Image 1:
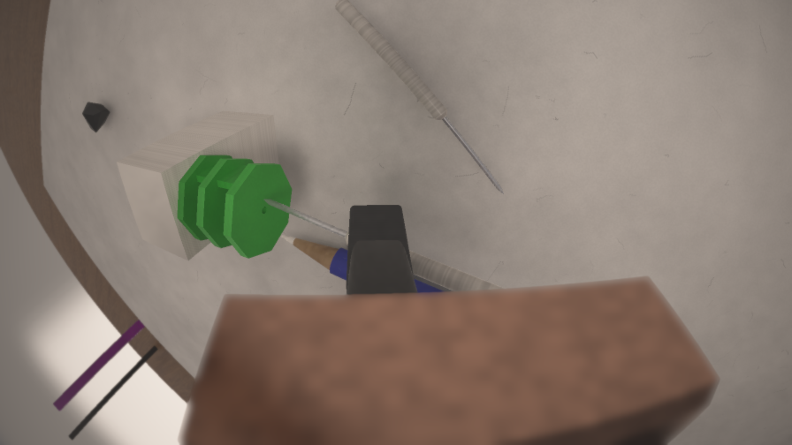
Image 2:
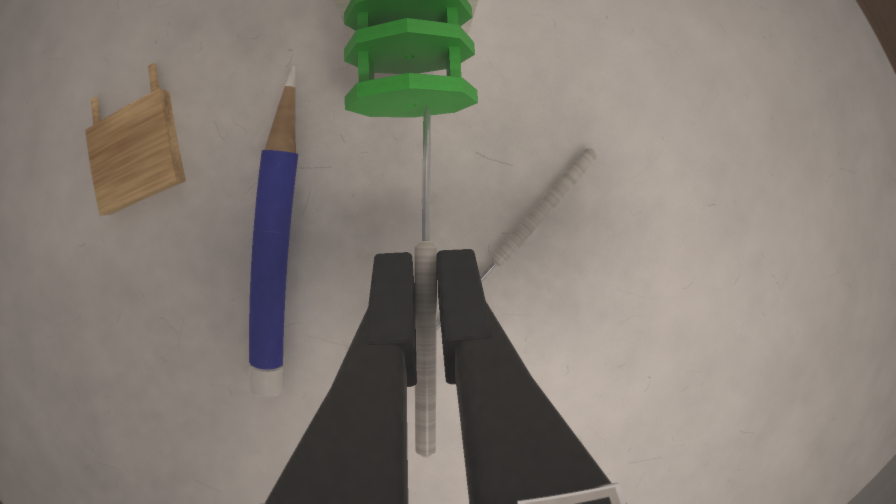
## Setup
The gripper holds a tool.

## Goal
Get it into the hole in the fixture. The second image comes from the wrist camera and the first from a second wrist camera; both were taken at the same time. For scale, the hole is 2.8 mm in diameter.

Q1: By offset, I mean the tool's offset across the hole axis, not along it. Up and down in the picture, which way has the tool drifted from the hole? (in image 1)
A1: Up
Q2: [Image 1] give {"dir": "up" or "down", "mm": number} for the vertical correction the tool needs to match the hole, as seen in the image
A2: {"dir": "down", "mm": 4.1}
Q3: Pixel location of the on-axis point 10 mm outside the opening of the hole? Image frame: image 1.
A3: (284, 215)
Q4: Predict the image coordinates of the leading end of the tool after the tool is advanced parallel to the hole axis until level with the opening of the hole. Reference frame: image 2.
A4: (427, 105)
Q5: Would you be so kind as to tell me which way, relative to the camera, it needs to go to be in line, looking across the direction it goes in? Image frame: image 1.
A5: Away from the camera
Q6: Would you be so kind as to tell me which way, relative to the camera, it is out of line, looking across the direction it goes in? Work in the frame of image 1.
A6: Toward the camera
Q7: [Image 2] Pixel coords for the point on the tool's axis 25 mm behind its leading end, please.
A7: (426, 189)
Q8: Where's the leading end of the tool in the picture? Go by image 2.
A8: (427, 105)
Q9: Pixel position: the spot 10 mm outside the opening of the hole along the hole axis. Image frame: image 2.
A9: (412, 138)
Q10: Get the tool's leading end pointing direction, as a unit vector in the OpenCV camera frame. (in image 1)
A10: [-0.86, -0.34, 0.38]
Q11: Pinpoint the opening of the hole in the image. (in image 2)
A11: (411, 105)
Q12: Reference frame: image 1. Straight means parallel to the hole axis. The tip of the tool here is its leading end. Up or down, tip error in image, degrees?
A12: Up 7°
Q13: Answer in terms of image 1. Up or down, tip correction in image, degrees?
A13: Down 7°
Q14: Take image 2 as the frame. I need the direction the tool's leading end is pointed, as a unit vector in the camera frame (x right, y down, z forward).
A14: [0.01, -1.00, -0.01]
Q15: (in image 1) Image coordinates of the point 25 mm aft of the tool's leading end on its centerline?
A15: (313, 220)
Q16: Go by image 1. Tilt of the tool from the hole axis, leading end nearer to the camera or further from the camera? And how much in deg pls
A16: further, 4°
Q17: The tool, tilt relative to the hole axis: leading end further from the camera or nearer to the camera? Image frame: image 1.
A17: further
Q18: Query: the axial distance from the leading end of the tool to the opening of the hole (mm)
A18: 0.2 mm
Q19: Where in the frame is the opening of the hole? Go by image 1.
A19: (264, 210)
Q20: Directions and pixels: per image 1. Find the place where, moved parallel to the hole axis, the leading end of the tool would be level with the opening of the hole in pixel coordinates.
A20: (263, 199)
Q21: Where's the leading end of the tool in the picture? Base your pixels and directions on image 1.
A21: (264, 199)
